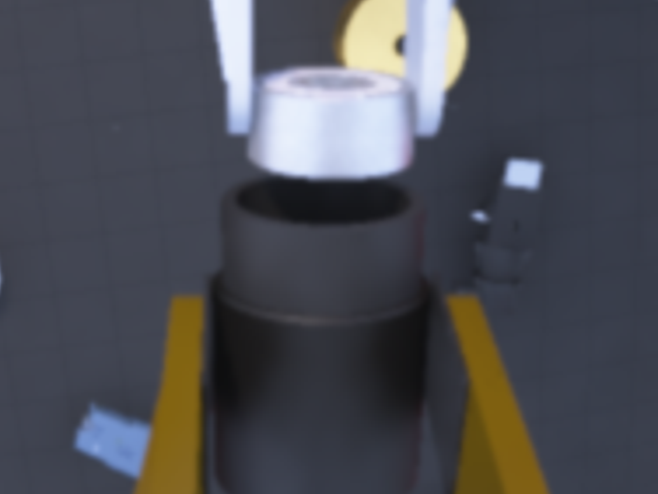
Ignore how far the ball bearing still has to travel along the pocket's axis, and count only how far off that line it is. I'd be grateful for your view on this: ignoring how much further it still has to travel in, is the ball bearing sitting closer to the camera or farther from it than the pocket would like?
farther
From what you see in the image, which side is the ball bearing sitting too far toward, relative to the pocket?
The right
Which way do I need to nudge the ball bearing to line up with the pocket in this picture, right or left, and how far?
Left, 1 mm
